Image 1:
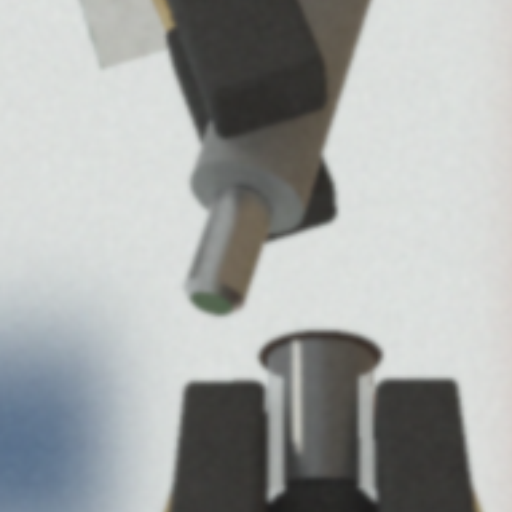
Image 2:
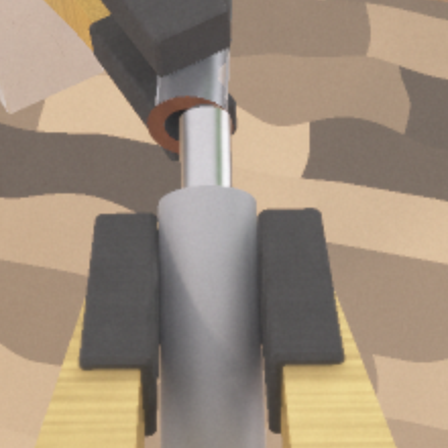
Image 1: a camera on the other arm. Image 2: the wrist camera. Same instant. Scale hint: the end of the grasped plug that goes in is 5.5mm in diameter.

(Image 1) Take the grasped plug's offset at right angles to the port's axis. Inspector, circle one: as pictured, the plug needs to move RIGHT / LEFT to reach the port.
Right

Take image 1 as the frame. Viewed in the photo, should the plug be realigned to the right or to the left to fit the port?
Right

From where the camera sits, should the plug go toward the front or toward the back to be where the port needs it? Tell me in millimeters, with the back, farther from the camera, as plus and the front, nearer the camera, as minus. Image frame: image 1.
-3.2 mm

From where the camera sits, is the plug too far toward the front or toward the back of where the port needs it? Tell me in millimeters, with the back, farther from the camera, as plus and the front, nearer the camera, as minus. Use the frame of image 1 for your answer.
+3.2 mm

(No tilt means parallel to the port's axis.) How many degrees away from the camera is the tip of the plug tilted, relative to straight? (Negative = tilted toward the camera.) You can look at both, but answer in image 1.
-2°

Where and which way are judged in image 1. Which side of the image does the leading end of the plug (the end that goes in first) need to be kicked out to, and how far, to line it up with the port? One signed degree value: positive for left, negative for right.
-16°

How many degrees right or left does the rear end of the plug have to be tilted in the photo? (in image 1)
16° left.
